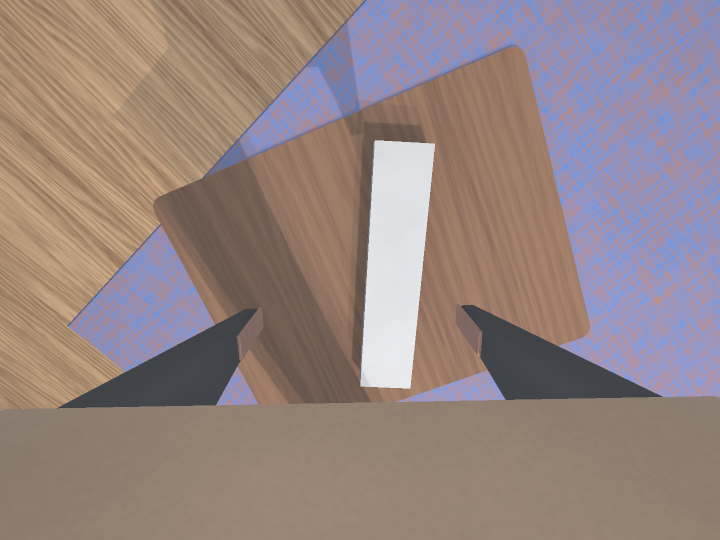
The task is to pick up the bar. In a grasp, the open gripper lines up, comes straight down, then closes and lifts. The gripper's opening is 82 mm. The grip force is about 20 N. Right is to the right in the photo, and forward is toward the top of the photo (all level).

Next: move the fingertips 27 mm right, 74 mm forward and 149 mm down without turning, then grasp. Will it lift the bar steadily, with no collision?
Yes.

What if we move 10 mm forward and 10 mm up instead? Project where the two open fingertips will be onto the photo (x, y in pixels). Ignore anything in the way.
(254, 303) and (464, 299)

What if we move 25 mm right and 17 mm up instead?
(316, 335) and (534, 331)
